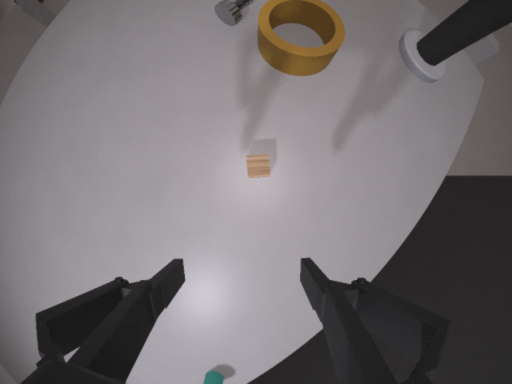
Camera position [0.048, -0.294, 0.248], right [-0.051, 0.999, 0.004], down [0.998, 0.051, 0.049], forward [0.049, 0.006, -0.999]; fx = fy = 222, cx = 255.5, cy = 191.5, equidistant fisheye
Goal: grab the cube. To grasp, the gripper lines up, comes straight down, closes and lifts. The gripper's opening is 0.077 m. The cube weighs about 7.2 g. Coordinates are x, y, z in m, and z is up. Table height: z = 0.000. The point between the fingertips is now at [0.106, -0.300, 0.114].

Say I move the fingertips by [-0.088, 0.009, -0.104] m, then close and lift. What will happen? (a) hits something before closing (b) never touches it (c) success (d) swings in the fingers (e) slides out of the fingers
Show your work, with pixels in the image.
Open fingertips: [223, 154] and [294, 153]
Their height above the table: 0.010 m
Way in: clear.
The fingers overlap it by 0.013 m from their tips.
Width at the pads: 0.022 m
Once gripped, the pads press on it head-on.
Weight: about 7.2 g
Center of mass: [258, 166], 0.010 m horizontally from the middle of where it's gripped
The pads can hold that.
Answer: c

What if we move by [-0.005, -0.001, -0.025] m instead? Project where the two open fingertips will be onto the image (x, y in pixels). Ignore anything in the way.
[192, 252] and [293, 251]

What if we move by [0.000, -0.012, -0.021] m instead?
[178, 258] and [279, 258]
